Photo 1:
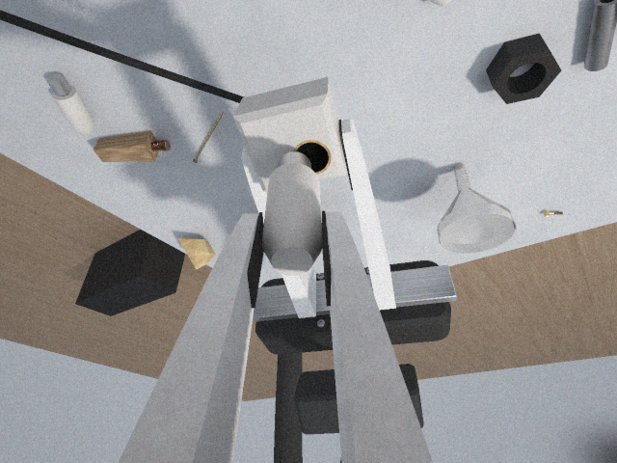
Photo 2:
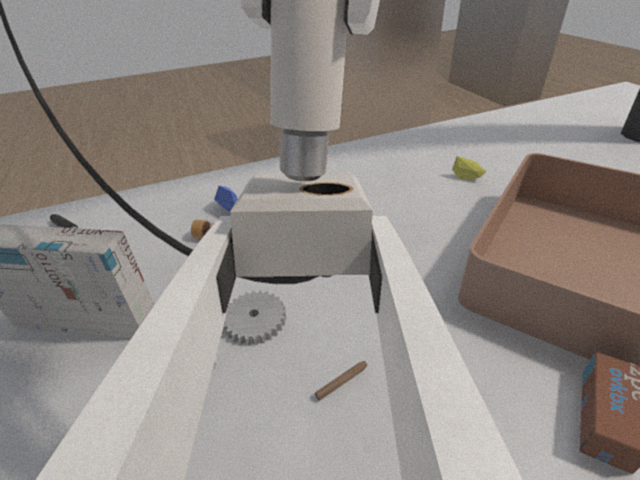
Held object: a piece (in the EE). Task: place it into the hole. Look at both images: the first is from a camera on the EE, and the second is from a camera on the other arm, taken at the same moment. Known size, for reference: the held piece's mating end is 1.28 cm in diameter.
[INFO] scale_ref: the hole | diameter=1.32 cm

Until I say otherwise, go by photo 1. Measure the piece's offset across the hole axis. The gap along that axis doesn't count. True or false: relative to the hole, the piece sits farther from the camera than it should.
True
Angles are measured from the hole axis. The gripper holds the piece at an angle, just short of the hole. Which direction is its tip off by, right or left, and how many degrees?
Left, 4 degrees
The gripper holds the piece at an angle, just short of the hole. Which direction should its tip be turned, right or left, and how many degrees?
Right, 4 degrees
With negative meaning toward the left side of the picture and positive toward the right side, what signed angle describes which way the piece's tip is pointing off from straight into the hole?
-4°
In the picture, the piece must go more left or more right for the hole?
More right
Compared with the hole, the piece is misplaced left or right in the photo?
Left
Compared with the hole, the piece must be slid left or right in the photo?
Right
